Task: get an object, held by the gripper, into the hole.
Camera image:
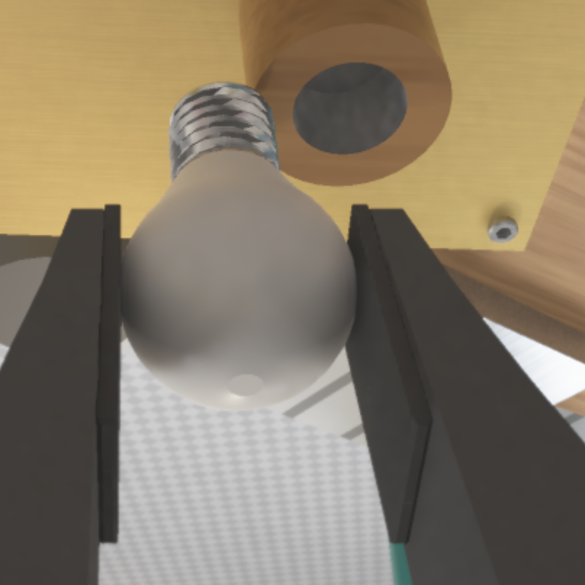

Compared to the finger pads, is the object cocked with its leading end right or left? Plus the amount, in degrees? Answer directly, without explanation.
0.7 degrees left
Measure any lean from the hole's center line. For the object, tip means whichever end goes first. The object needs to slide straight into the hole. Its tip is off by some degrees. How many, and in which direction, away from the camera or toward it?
2.1 degrees, toward the camera.
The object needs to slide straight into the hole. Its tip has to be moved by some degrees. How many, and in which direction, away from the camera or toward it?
2.1 degrees, away from the camera.
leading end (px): (220, 120)
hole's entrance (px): (349, 109)
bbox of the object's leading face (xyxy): [169, 79, 271, 158]
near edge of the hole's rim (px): (345, 63)
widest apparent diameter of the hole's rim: 117 px
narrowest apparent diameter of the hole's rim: 90 px
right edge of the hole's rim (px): (407, 100)
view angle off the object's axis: 39.9 degrees
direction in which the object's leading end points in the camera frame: [-0.01, -0.75, 0.66]
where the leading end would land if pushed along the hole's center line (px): (219, 110)
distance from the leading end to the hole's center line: 17 mm
